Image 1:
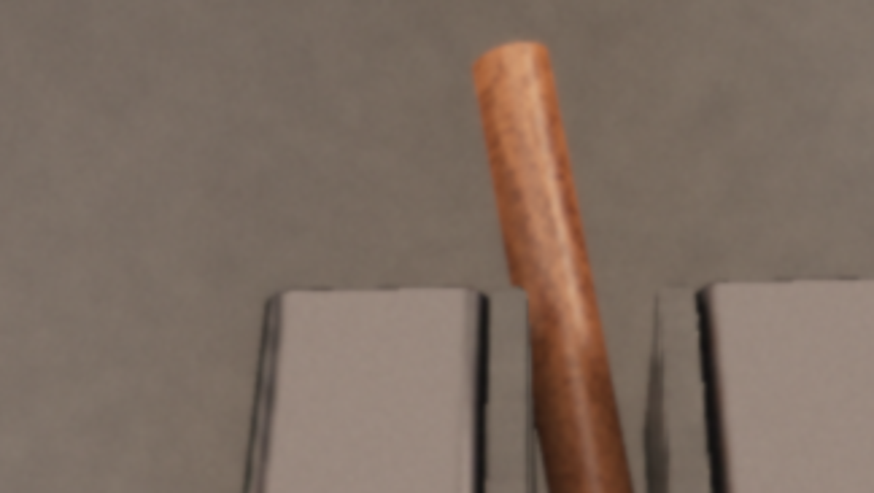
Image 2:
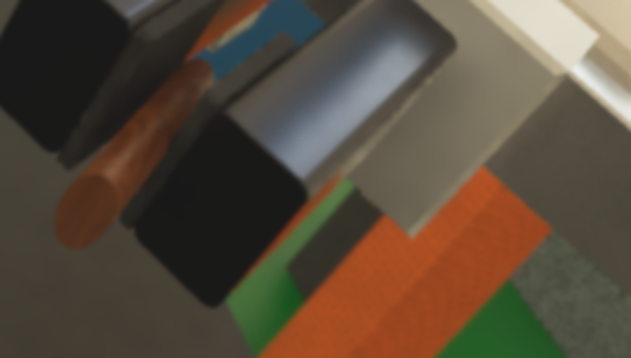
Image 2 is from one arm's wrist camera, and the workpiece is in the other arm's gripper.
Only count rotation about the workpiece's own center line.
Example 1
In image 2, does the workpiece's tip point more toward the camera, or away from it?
Toward
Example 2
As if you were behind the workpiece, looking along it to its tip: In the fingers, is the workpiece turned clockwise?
Yes
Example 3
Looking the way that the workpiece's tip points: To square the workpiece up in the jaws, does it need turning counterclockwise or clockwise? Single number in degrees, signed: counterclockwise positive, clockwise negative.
7
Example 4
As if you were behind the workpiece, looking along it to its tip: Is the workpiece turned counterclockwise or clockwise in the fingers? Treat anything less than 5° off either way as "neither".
Clockwise
